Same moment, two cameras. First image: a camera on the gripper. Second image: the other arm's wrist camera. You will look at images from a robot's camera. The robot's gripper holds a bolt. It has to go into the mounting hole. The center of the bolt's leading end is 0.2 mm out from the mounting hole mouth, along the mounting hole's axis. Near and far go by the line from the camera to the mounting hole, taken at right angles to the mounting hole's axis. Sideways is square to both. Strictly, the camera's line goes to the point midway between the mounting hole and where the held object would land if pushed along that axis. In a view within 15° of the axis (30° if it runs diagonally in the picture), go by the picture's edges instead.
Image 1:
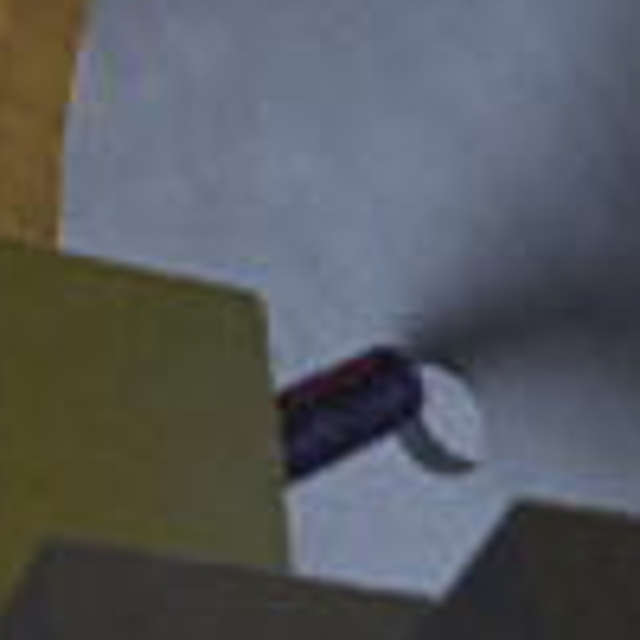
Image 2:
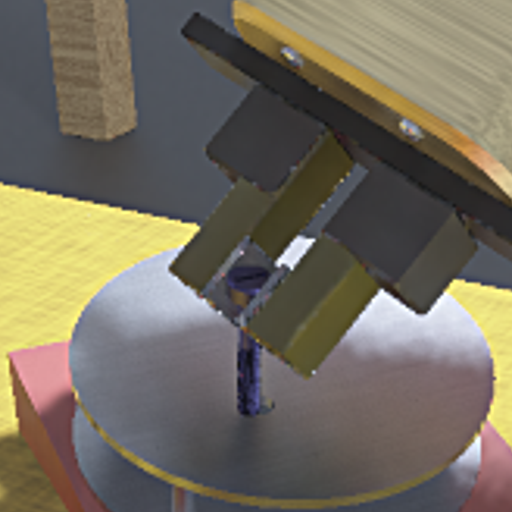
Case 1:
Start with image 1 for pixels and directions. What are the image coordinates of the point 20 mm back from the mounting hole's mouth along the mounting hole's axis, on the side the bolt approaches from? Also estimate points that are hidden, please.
[172, 569]
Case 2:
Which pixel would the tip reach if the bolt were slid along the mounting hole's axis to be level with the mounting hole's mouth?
[396, 384]
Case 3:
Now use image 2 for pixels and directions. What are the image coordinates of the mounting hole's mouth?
[259, 405]
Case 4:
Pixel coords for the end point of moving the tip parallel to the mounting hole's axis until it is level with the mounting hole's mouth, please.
[249, 410]
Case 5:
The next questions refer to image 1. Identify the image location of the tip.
[393, 385]
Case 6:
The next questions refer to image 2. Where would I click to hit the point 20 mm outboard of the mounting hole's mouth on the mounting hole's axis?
[263, 331]
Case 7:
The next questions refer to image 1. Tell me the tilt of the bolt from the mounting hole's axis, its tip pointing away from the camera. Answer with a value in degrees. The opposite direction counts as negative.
-1
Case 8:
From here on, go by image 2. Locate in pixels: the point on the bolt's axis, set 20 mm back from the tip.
[249, 337]
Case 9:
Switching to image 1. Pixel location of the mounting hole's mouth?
[435, 421]
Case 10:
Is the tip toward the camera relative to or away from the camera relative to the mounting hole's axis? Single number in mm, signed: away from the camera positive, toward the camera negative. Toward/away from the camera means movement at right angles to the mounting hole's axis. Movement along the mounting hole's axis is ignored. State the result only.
+1.2
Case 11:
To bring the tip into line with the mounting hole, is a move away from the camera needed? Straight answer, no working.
No
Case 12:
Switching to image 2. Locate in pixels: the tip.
[249, 409]
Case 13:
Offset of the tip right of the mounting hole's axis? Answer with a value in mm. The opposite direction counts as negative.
-2.2
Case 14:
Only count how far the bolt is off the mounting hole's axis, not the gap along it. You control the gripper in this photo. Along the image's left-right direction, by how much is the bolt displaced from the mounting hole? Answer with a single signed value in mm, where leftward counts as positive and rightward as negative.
+2.2 mm
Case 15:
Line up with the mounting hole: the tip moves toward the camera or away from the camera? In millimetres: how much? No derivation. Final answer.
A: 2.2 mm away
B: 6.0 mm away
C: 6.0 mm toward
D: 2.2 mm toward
A
